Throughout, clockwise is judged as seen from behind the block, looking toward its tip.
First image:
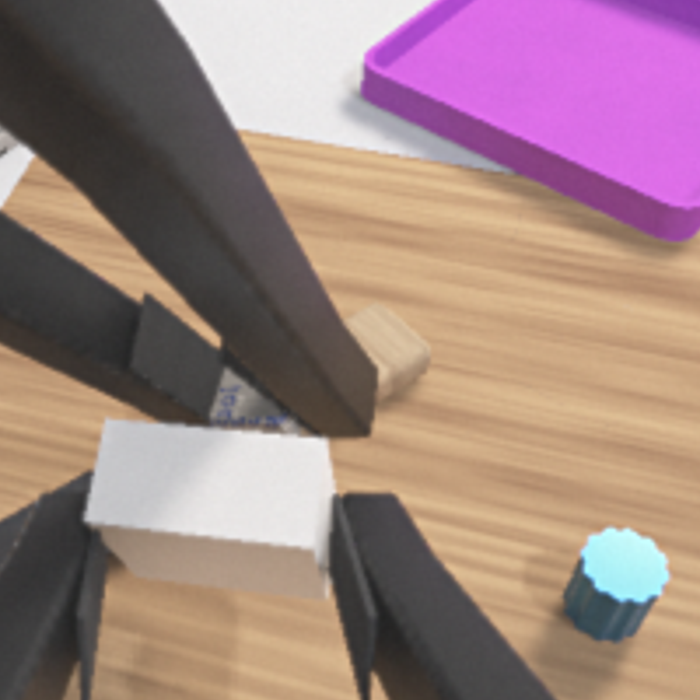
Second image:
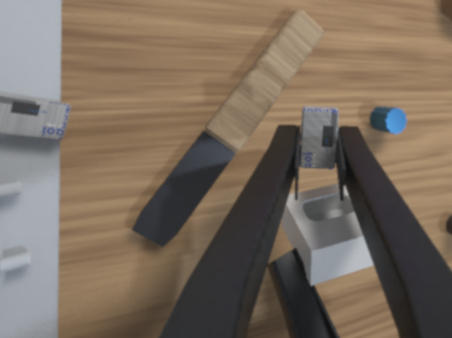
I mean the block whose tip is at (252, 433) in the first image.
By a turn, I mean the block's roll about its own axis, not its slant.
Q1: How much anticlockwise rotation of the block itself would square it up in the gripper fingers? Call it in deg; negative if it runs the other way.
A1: 0
